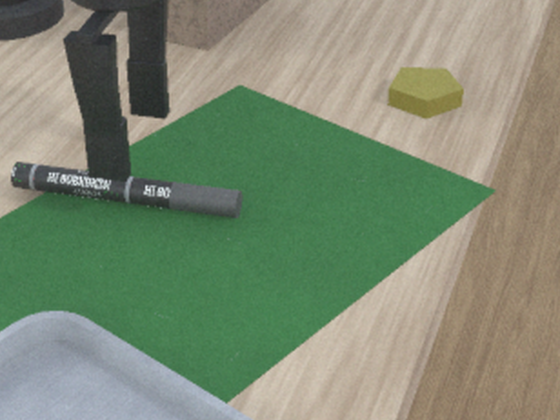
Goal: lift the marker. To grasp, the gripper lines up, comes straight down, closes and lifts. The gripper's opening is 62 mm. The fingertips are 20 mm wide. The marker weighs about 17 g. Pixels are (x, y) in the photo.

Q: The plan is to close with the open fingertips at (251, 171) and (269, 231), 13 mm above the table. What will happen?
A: A finger catches its edge, and pushes it aside.
